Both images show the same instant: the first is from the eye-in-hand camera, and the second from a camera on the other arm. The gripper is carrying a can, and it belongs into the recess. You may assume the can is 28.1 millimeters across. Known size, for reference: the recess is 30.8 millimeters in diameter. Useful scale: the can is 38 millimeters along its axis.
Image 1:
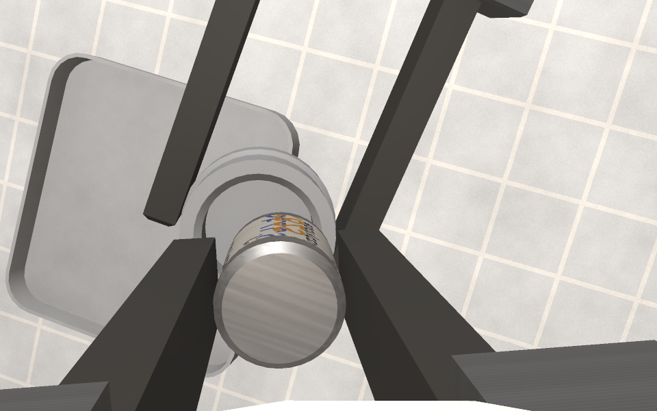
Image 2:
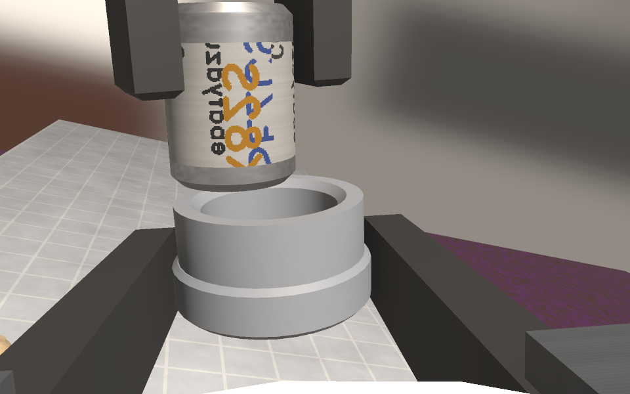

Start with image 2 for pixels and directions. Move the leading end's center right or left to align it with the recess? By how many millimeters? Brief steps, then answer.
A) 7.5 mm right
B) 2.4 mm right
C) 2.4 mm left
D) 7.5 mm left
Leading end at (234, 178), recess at (269, 196)
Gap along the axis ≈ 3.7 mm
Pushed straight in, it lands at (235, 194)
Its miss has a component of 33.3 px left
Scale that way ≈ 4.42 px/mm
Offset = 33.3 / 4.42 = 7.5 mm
Final answer: A
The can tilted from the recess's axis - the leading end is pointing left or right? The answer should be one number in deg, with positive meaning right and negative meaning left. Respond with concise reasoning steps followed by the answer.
Leading end at (234, 178)
30 mm back along its center line: (227, 42)
If it were straight, that would be at (224, 42)
The difference has a component of 3.1 px right
At about 4.7 px/mm, that's 3.1 / 4.7 = 0.7 mm
Its rear end leans asin(0.7 / 30) = 1° that way, so its leading end points left
Final answer: -1
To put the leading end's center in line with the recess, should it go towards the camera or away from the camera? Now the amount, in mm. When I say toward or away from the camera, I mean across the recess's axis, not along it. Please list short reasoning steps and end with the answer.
Image 2: leading end at (234, 178), recess at (269, 196)
Image 1: leading end at (280, 262), recess at (258, 237)
Let g be the gap along the axis, d the offset away from image 2's camera, and s the offset to the right in image 2
s ≈ -7.5 mm
In image 2 it looks 4.5 mm out along the axis: 0.97 g + 0.26 d + 0.01 s = 4.5
In image 1 it looks 6.2 mm out along the axis: 0.23 g + 0.94 d - 0.25 s = 6.2
Solving: g = 3.7 mm, d = 3.7 mm
Final answer: Towards, 3.7 mm
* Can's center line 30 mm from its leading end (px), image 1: (280, 297)
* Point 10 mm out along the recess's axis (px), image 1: (257, 246)
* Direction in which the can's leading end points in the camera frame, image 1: [-0.07, -0.17, 0.98]
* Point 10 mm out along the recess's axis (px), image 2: (266, 152)
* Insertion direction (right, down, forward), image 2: [0.03, 0.96, 0.26]
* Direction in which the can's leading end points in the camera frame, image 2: [0.01, 0.96, 0.27]
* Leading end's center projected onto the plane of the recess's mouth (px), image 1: (280, 258)
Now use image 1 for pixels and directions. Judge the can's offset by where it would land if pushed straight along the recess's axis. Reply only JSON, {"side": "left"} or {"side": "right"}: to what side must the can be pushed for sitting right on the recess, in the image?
{"side": "left"}
